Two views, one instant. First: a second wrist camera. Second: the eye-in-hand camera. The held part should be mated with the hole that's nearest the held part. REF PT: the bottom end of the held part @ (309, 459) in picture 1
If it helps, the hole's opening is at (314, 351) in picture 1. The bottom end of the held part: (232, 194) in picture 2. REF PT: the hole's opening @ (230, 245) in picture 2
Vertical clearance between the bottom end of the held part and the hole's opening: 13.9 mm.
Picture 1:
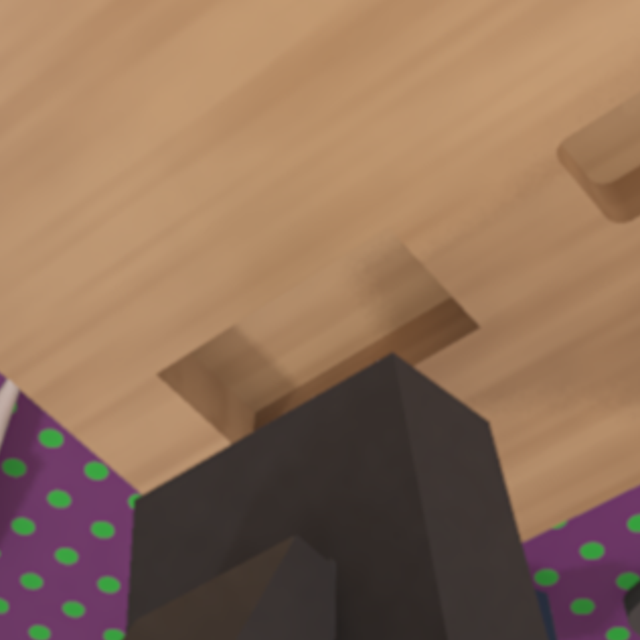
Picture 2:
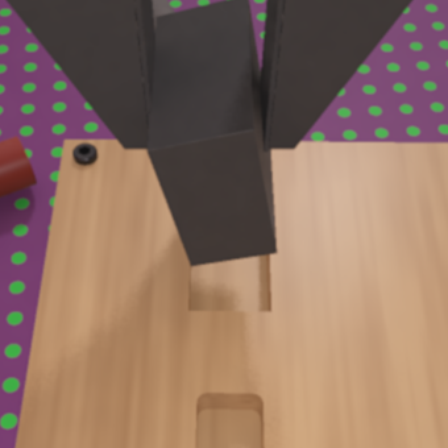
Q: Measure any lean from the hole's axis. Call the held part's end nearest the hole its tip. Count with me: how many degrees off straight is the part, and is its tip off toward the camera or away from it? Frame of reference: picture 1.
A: 11 degrees, toward the camera.

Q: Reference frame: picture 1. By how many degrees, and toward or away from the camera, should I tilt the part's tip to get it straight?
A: 11 degrees, away from the camera.
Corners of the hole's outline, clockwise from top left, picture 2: (192, 186), (267, 187), (271, 311), (188, 310)
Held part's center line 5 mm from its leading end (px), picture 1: (314, 512)

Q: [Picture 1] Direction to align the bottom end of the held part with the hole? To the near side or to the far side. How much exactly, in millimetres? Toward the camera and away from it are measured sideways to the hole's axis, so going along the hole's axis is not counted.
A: 0 mm
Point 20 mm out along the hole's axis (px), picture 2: (233, 169)

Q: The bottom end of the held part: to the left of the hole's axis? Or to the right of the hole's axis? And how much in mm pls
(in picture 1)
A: 0 mm
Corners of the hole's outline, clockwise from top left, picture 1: (155, 374), (388, 227), (481, 327), (250, 460)

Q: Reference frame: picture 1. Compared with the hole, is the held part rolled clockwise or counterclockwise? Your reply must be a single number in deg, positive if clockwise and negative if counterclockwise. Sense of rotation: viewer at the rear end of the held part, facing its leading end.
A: -1

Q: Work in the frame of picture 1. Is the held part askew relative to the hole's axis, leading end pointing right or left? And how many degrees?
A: 7° left

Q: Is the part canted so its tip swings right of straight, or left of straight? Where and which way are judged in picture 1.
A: Left
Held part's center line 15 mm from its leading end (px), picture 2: (215, 126)
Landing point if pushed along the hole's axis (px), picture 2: (230, 244)
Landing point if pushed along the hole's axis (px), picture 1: (312, 352)
